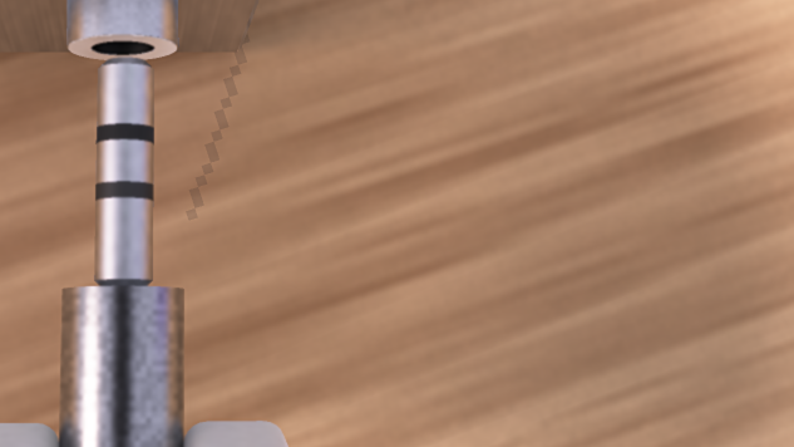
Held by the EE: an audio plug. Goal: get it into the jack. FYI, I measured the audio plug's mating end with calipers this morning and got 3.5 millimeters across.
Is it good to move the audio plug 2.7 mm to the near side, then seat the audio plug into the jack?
No. That move goes the wrong way. Move the audio plug 2.7 mm to the far side. Then slide it straight in.
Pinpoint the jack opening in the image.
x=122, y=47
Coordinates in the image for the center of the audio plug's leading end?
x=126, y=61
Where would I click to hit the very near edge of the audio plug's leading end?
x=126, y=57
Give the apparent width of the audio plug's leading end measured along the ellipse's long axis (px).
39
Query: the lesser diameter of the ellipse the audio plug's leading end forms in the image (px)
9
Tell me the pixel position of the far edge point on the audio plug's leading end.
x=126, y=65
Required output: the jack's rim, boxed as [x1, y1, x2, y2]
[90, 40, 154, 55]
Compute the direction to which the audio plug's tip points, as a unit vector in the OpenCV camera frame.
[0.00, -0.98, 0.19]
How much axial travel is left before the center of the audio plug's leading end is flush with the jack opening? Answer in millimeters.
1.5 mm
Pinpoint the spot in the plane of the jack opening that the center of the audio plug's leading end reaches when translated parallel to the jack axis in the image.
x=126, y=37
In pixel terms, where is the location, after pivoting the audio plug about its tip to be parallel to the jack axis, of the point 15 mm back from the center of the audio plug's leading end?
x=126, y=306
